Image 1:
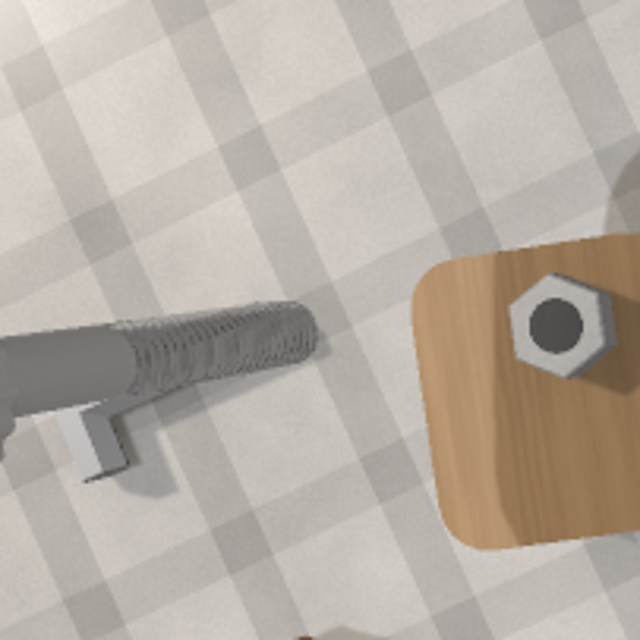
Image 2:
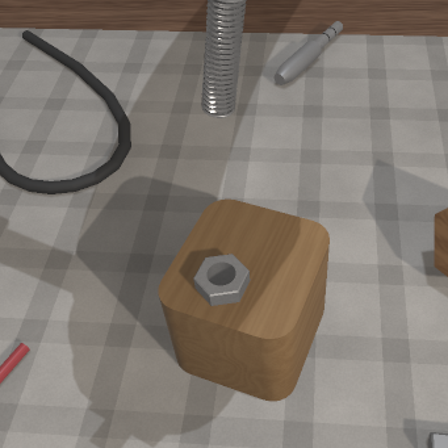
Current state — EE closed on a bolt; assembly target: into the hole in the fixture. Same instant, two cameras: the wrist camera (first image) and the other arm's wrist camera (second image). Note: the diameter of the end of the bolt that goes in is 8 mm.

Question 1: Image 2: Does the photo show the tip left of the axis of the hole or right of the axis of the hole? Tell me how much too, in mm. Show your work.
Tip at (218, 108), hole at (221, 273)
Gap along the axis ≈ 67.4 mm
Pushed straight in, it lands at (236, 279)
Its miss has a component of 14.5 px right
Scale that way ≈ 3.16 px/mm
Offset = 14.5 / 3.16 = 4.6 mm
So: 4.6 mm right
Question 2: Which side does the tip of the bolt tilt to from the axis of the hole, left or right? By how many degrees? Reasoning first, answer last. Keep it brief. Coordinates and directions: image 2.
Tip at (218, 108)
20 mm back along its center line: (224, 30)
If it were straight, that would be at (209, 31)
The difference has a component of 14.7 px right
At about 4.77 px/mm, that's 14.7 / 4.77 = 3.1 mm
Its rear end leans asin(3.1 / 20) = 9° that way, so its tip points left
So: 9 deg left
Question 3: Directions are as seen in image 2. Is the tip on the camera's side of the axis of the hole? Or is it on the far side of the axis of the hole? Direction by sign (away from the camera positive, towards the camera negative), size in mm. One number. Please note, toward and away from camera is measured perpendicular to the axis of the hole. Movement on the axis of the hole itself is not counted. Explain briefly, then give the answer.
Image 2: tip at (218, 108), hole at (221, 273)
Image 1: tip at (291, 331), hole at (556, 326)
Let g be the gap along the axis, d the offset away from image 2's camera, and s the offset to the right in image 2
s ≈ 4.6 mm
In image 2 it looks 38.3 mm out along the axis: 0.6 g + 0.8 d - 0.02 s = 38.3
In image 1 it looks 30.4 mm out along the axis: 0.38 g - 0.56 d + 0.74 s = 30.4
Solving: g = 67.3 mm, d = -2.5 mm
So: -2.5
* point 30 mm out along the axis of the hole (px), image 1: (474, 326)
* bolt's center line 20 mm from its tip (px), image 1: (165, 352)
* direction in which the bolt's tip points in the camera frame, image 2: [-0.13, 0.68, 0.72]
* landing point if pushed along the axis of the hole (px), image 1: (524, 329)
